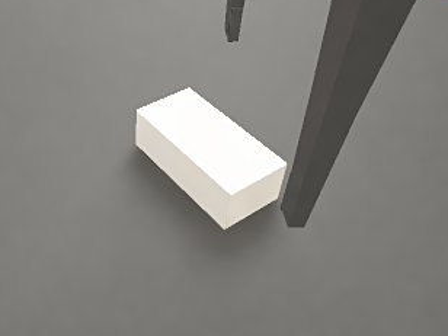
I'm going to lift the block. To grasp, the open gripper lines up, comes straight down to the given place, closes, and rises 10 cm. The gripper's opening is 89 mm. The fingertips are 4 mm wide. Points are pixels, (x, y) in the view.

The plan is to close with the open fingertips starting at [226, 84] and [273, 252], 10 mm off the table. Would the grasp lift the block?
No
